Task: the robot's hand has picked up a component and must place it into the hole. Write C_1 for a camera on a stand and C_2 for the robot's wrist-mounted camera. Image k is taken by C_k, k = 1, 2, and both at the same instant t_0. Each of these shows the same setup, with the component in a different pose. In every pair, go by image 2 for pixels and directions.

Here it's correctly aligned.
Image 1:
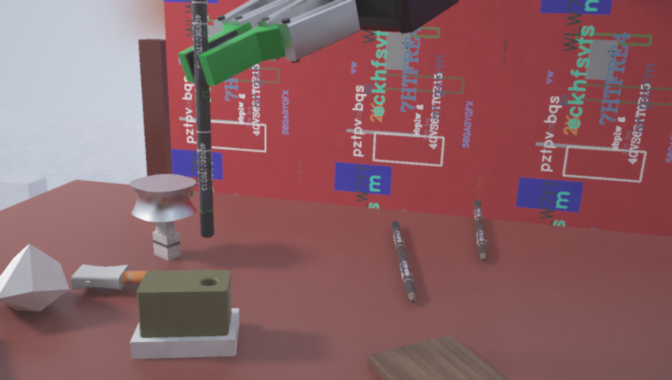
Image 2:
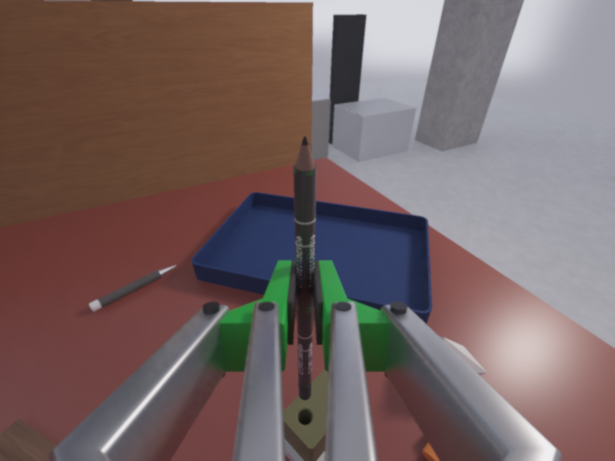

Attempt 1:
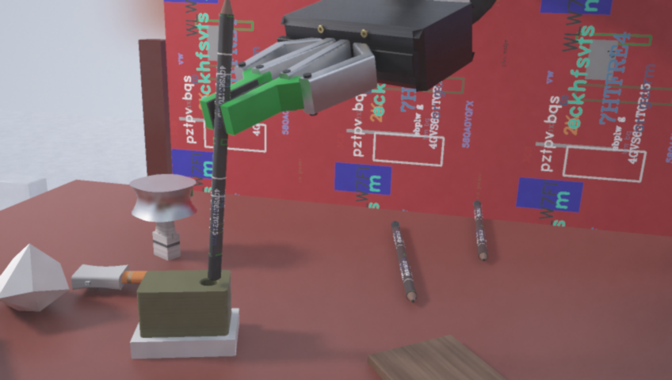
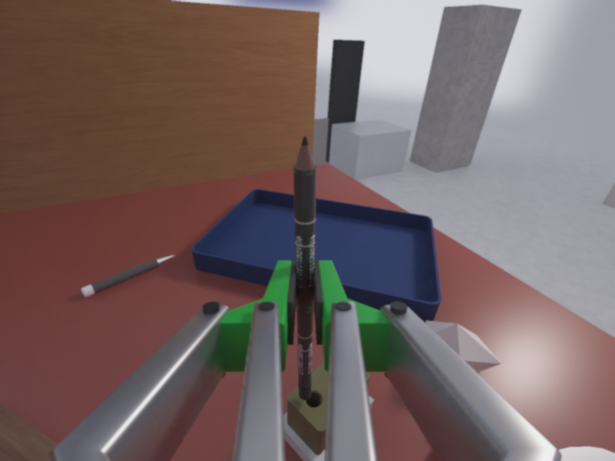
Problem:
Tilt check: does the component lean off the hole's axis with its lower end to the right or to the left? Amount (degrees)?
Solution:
right, 2°

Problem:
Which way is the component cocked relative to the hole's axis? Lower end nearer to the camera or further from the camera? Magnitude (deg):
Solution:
further, 4°
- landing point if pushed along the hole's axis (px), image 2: (304, 398)
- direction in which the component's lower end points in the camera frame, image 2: [0.00, 0.81, 0.59]

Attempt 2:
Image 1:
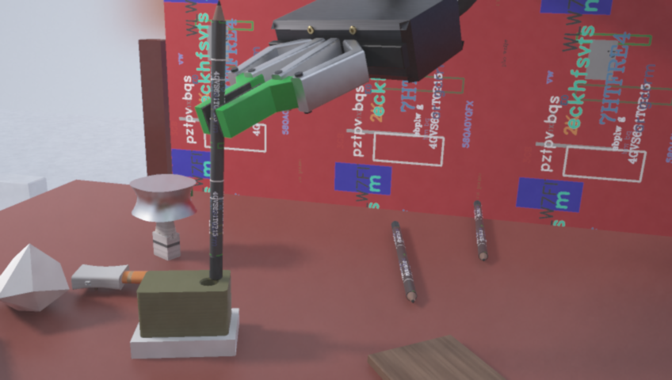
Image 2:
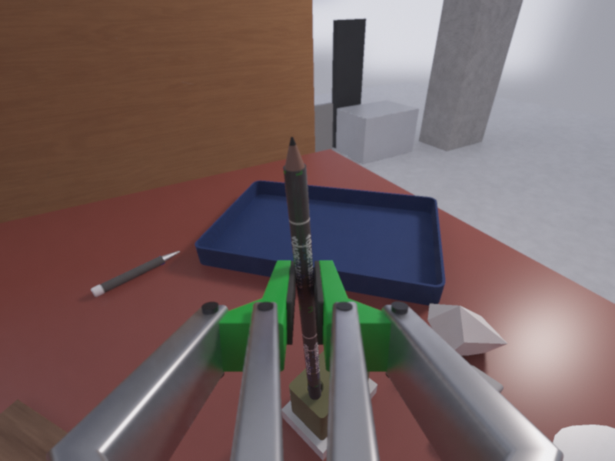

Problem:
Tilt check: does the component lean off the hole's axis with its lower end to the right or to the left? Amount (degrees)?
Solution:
right, 2°

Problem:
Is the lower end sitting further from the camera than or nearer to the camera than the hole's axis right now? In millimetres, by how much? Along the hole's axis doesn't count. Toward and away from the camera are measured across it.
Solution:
nearer, 4.8 mm

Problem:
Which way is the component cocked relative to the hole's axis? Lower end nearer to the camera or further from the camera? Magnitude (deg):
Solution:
further, 1°
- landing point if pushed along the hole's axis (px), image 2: (315, 394)
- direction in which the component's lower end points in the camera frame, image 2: [0.06, 0.81, 0.59]

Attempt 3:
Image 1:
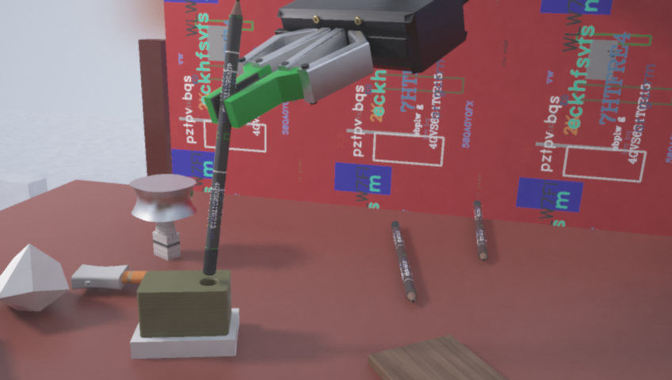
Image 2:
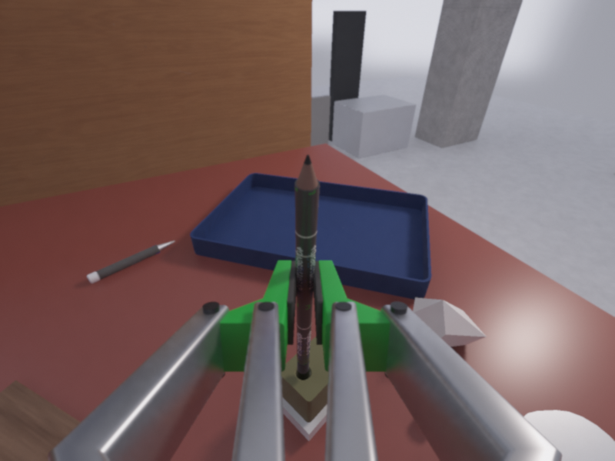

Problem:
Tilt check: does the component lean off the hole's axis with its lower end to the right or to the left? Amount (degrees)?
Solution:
left, 1°

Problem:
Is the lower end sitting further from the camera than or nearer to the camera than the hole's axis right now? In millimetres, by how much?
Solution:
nearer, 0.1 mm

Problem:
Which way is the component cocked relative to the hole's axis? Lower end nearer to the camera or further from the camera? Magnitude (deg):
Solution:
further, 10°
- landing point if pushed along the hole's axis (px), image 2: (303, 372)
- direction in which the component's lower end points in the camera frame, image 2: [-0.01, 0.69, 0.72]
